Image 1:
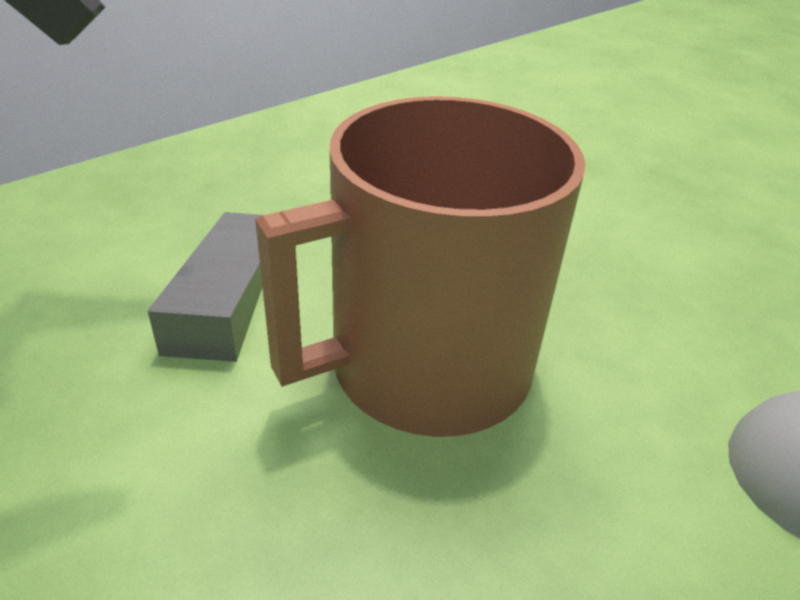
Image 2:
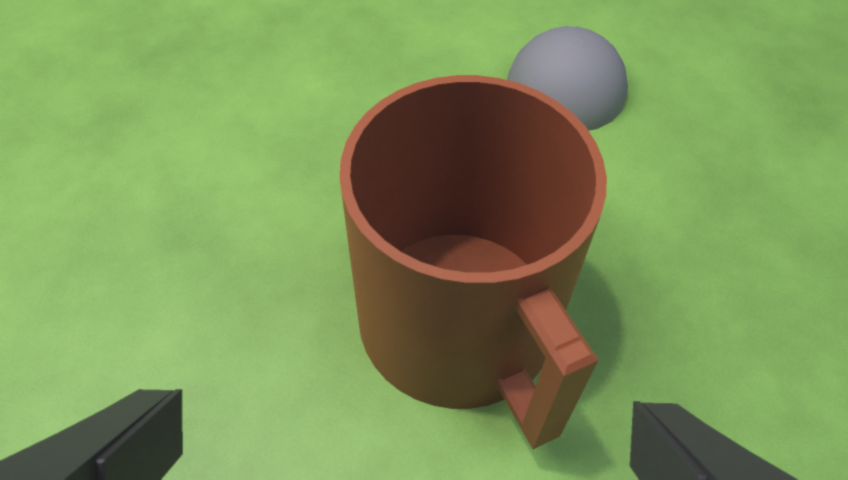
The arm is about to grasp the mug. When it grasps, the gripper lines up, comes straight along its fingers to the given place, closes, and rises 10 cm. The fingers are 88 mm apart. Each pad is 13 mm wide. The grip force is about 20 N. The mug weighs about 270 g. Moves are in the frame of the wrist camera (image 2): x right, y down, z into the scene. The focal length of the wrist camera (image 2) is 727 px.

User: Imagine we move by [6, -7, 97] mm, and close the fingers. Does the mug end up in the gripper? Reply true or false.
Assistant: false

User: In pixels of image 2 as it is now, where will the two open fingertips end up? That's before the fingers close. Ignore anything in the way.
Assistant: [299, 327] and [566, 334]
